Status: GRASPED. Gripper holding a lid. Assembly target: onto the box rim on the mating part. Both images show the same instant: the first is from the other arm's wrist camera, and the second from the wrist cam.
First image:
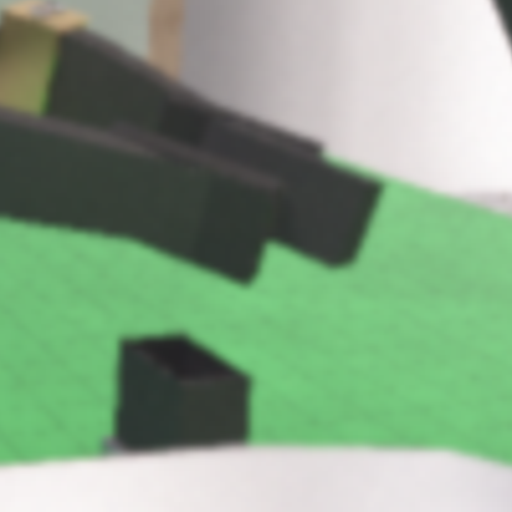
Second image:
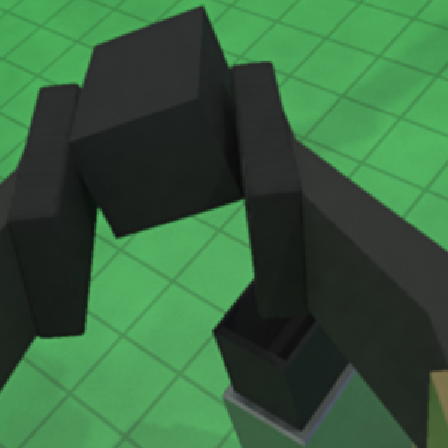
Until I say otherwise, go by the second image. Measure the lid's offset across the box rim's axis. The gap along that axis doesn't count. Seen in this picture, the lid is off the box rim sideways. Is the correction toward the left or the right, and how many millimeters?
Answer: Toward the right, 13 mm
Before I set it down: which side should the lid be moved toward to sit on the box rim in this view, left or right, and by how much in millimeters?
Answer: Right, 13 millimeters
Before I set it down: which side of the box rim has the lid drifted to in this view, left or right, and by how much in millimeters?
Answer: Left, 13 millimeters
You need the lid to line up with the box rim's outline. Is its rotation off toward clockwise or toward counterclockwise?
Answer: It's off toward counterclockwise.
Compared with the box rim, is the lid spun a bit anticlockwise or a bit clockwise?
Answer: anticlockwise
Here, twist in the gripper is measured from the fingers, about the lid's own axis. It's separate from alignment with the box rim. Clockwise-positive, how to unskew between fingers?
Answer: -3°
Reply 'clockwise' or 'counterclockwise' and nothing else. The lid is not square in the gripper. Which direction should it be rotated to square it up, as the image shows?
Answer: counterclockwise
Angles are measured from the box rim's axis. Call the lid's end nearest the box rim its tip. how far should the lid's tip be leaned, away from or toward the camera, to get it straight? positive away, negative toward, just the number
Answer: +17°
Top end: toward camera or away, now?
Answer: away
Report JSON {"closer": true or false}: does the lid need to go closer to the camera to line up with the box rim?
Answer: {"closer": true}
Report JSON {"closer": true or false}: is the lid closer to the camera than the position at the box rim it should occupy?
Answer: {"closer": false}
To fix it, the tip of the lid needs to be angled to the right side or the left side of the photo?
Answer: It needs to be angled to the left side.
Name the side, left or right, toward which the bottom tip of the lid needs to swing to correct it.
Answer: left
